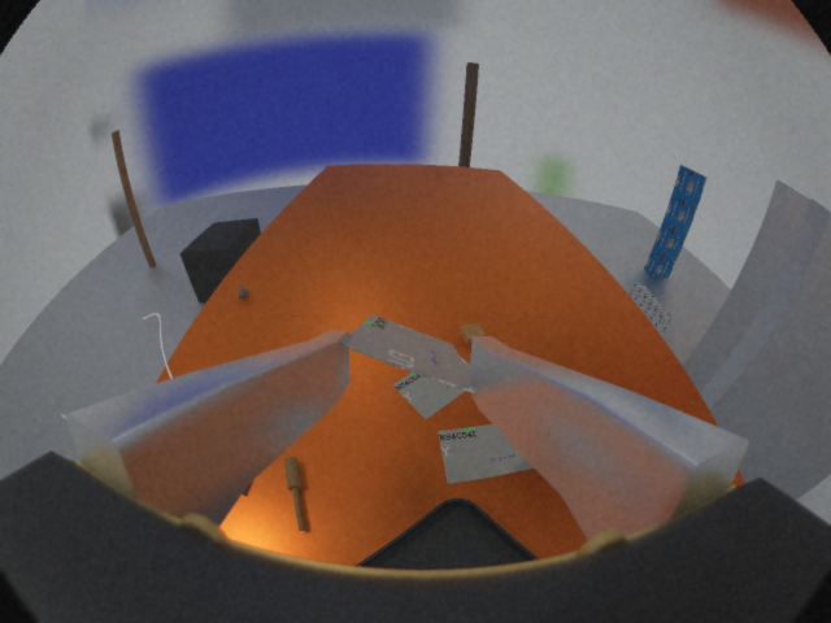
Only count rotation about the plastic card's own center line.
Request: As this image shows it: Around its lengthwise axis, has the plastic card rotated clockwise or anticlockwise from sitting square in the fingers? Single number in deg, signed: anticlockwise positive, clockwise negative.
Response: -18

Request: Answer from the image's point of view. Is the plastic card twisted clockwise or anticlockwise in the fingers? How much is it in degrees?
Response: clockwise, 18°

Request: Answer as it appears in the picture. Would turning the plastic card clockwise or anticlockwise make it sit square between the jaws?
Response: anticlockwise

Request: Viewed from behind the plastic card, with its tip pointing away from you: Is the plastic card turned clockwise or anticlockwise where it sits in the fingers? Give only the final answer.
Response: clockwise
